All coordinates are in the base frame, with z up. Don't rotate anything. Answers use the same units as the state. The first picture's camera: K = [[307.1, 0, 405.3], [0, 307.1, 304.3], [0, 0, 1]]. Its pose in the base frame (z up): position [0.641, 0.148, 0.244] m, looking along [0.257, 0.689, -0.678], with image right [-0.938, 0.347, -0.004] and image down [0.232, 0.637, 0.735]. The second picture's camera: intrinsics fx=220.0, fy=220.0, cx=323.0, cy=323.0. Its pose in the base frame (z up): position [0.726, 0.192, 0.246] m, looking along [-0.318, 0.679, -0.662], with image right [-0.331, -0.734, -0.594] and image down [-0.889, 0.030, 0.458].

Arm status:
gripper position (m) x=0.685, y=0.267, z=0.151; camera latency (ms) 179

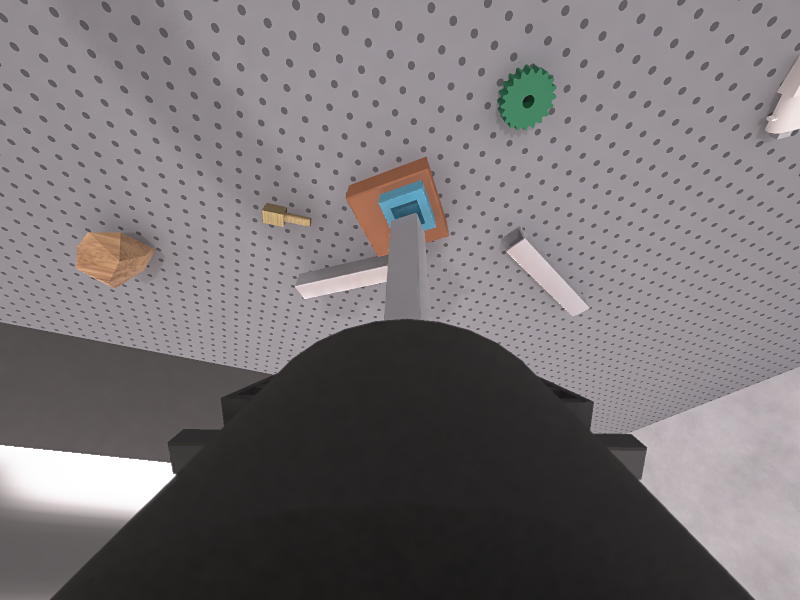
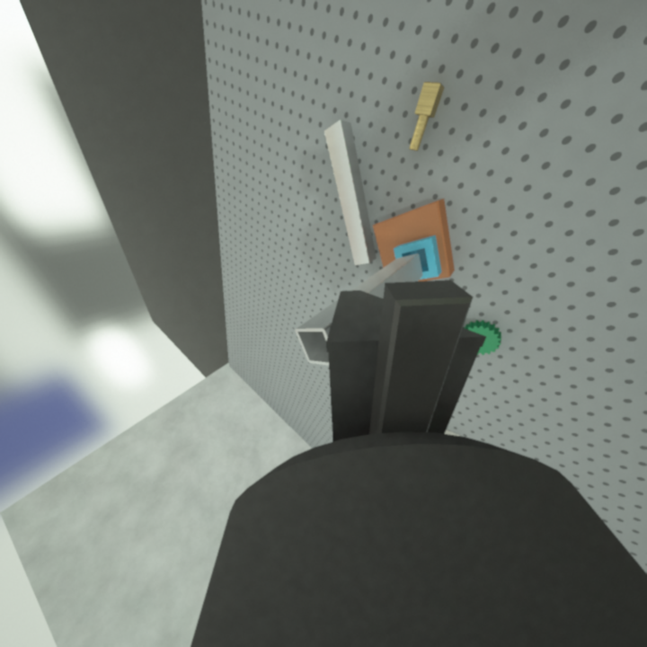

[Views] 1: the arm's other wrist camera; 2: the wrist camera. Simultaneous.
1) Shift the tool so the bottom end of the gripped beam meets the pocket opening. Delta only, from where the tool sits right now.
x=0.000, y=0.000, z=-0.017

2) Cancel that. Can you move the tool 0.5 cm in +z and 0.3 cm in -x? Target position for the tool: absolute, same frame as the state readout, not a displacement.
x=0.682, y=0.267, z=0.156
